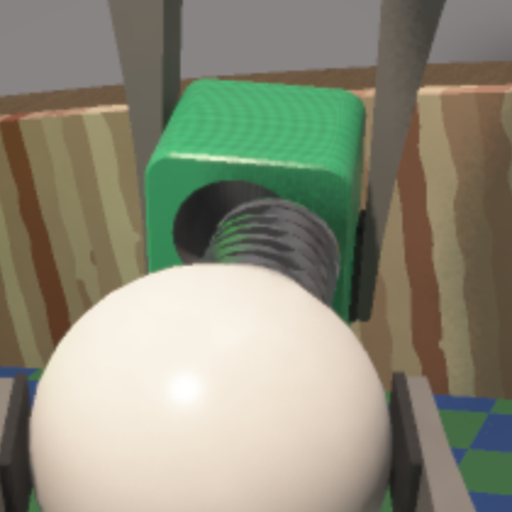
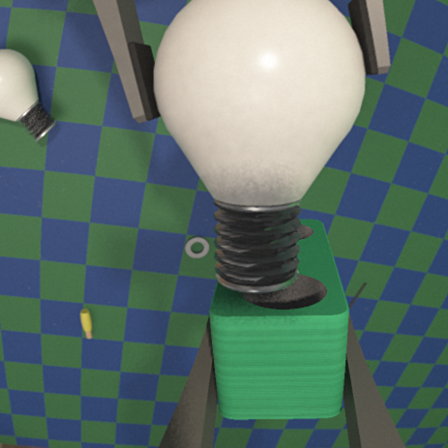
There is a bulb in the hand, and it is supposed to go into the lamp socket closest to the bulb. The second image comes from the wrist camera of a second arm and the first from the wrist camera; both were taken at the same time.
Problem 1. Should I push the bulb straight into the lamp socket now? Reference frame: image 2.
Not yet. Tilt the bulb's rear end 2° left, pivoting on its leading end. Shift the bulb 8 mm right. Then slide it straight in.
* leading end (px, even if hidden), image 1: [276, 252]
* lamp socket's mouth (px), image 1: [237, 238]
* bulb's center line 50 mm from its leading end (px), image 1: [222, 411]
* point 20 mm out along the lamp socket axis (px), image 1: [220, 293]
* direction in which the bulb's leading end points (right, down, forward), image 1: [0.22, -0.62, 0.76]
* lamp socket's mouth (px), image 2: [284, 290]
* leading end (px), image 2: [256, 276]
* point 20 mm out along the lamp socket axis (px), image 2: [283, 228]
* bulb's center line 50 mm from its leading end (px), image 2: [258, 110]
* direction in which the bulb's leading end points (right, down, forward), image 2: [-0.03, 0.87, 0.49]
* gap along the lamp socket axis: 5 mm
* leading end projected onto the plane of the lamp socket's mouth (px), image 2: [257, 291]
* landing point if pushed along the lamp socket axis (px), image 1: [279, 240]
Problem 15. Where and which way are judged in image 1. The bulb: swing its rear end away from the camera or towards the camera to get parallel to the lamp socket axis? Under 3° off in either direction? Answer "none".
none
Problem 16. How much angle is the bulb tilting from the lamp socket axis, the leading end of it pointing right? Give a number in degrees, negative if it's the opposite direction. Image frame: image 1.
2
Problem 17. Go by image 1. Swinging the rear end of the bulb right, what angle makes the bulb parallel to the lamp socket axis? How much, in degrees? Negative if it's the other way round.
2
